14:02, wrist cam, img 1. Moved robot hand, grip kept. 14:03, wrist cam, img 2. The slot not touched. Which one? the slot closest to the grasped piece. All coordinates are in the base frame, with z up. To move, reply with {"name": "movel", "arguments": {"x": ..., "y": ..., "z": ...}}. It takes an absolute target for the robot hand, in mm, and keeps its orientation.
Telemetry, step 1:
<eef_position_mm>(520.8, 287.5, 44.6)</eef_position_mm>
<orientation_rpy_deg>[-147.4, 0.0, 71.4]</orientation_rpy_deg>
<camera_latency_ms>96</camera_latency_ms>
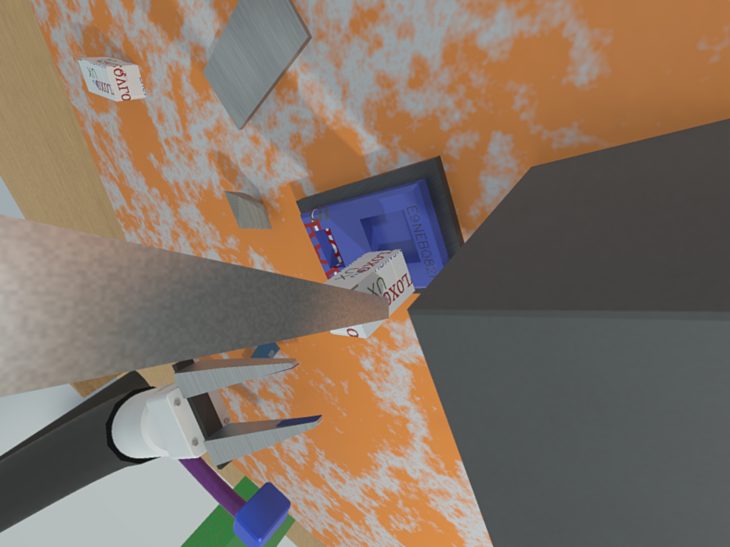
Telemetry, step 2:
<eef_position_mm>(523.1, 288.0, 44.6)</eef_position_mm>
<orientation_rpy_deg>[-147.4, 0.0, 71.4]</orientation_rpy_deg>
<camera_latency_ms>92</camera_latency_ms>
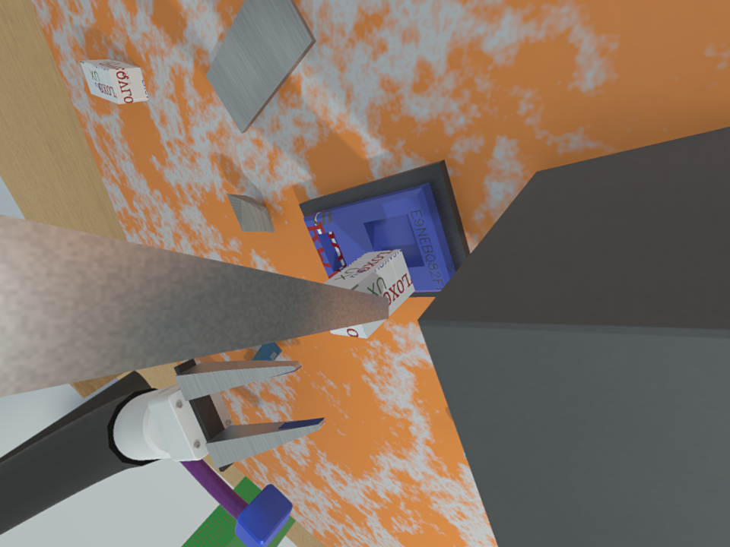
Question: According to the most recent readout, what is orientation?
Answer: [-147.4, 0.0, 71.4]
